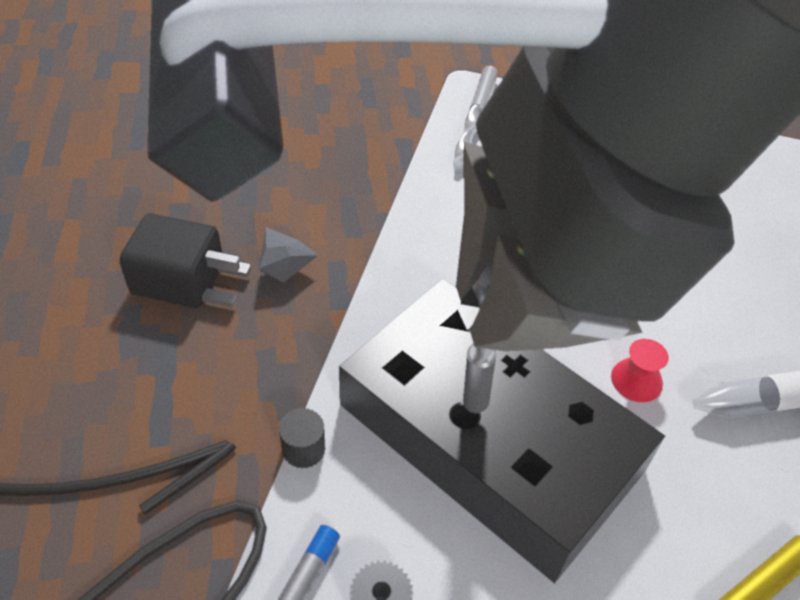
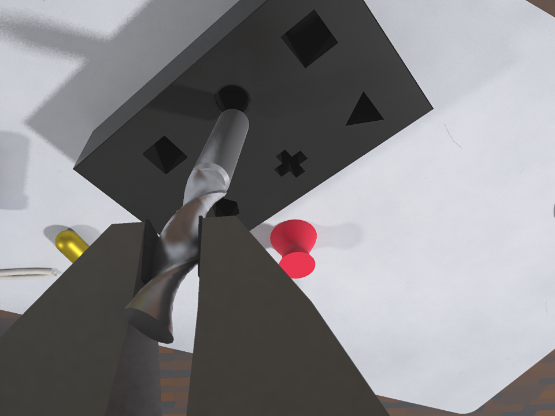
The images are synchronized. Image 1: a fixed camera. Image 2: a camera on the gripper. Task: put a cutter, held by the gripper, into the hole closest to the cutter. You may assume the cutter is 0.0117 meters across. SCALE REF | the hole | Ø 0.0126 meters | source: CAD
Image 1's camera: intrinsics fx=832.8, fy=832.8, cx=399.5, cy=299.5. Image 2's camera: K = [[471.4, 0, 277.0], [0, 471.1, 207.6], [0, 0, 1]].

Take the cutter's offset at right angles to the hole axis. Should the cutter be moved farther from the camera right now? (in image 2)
No
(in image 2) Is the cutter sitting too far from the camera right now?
Yes
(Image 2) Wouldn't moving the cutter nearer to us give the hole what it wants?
Yes
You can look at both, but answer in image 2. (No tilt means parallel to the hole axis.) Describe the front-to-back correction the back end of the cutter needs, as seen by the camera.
Leaning away from the camera
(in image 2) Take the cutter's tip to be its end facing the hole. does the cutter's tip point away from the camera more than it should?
yes
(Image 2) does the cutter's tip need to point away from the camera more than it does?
no
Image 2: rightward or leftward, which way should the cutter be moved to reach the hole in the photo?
leftward
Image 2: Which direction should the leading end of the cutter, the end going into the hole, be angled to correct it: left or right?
left
